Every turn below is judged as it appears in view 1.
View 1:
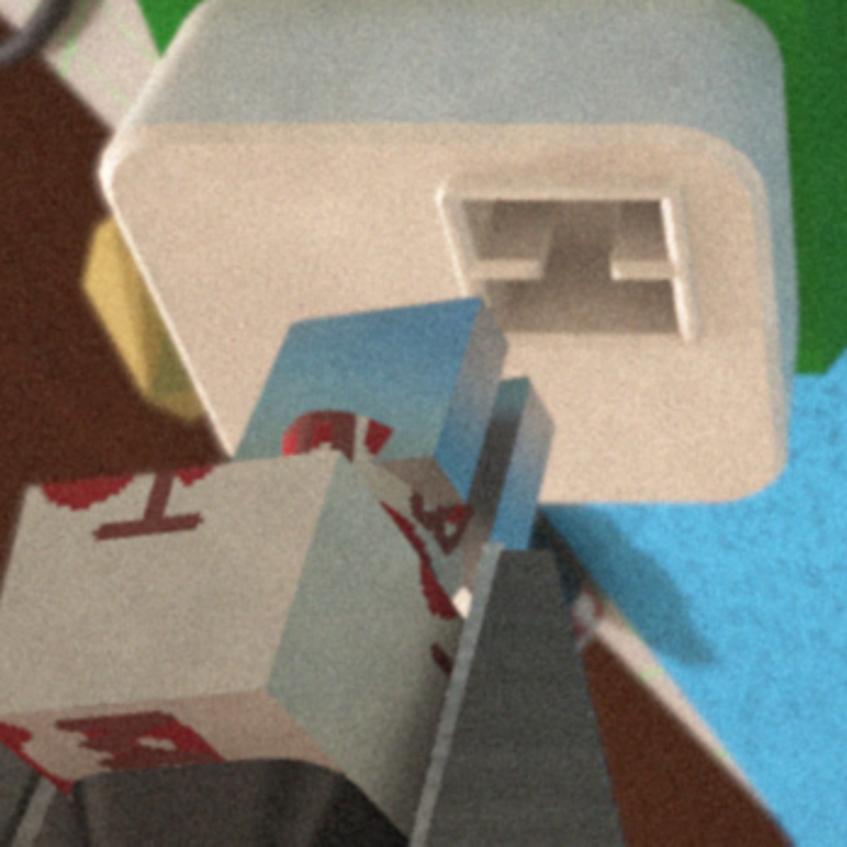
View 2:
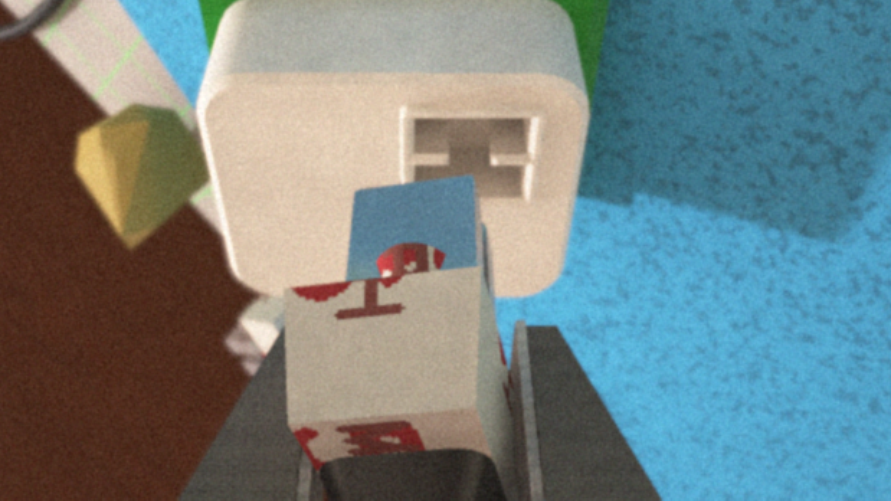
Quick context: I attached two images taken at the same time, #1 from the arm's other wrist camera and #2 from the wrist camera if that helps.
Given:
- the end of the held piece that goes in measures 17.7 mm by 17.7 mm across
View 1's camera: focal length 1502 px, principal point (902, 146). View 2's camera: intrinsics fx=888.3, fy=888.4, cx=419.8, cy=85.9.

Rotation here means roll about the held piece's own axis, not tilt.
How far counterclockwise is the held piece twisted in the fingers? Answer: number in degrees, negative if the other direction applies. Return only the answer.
11.9
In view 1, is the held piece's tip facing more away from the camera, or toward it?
away
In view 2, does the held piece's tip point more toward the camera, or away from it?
away
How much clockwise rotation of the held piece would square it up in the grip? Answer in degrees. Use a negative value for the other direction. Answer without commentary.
11.9
